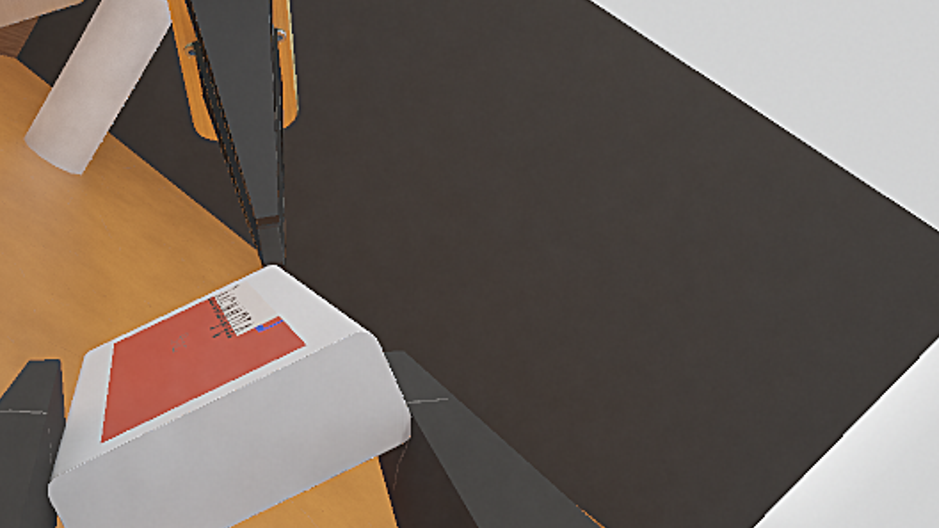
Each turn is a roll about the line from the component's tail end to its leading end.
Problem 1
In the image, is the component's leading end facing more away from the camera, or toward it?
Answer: away

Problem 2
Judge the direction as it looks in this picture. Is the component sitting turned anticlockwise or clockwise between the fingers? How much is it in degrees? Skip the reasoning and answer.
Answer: anticlockwise, 24.5°

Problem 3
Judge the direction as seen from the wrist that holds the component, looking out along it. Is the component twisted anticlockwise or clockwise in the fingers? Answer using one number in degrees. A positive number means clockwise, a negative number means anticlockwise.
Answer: -24.5
